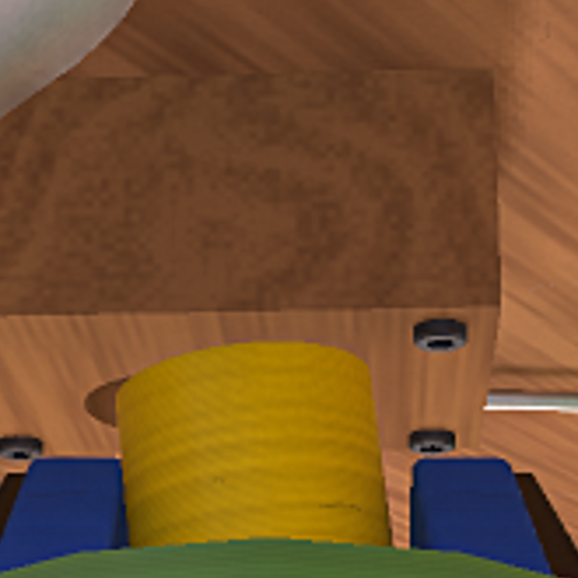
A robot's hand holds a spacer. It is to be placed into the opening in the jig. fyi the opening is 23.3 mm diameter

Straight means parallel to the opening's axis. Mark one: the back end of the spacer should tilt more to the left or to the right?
left
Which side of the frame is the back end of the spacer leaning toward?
Right
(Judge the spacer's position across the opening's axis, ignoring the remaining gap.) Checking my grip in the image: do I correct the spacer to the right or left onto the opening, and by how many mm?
Left, 4.8 mm
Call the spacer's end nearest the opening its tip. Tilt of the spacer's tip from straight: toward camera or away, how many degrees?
Away, 2°
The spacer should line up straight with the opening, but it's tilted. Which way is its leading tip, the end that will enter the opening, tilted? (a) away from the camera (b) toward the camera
a
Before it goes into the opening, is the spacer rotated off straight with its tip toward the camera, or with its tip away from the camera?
It's rotated with its tip away from the camera.
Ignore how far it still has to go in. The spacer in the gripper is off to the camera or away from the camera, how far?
To the camera, 33.2 mm.
